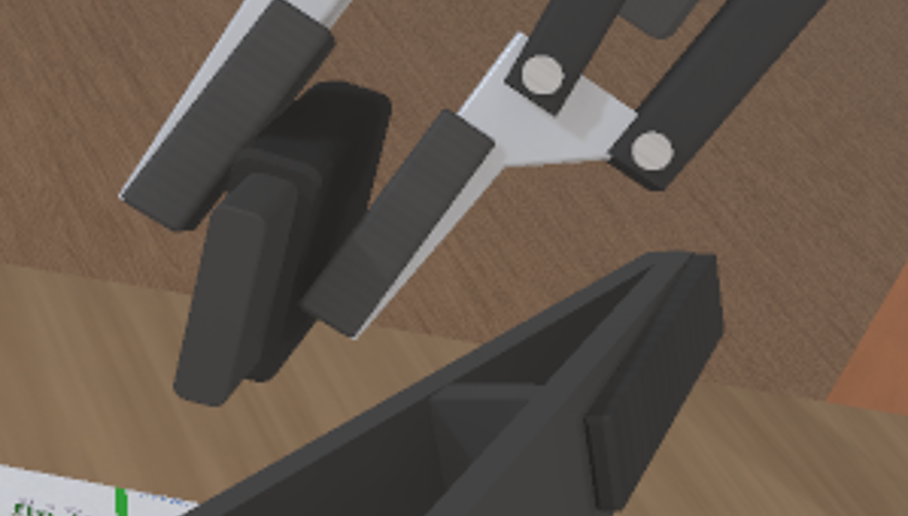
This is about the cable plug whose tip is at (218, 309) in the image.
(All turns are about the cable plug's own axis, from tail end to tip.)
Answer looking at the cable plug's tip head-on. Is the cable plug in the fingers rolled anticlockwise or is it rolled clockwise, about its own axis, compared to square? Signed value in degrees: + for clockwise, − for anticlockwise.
-19
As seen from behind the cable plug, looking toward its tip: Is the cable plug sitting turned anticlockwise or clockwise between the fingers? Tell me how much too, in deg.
clockwise, 19 deg
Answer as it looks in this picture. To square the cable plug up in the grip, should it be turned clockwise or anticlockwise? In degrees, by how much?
clockwise, 19 deg
